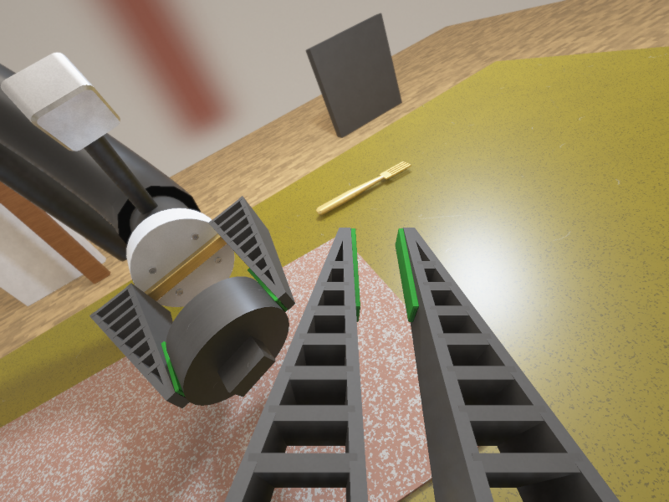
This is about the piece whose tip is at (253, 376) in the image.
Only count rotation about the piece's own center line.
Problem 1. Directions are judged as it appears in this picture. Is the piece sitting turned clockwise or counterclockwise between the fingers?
Counterclockwise
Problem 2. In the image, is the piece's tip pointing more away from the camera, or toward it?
Toward
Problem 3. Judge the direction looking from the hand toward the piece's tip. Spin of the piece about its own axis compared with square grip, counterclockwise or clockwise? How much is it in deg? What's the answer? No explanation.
Clockwise, 7°
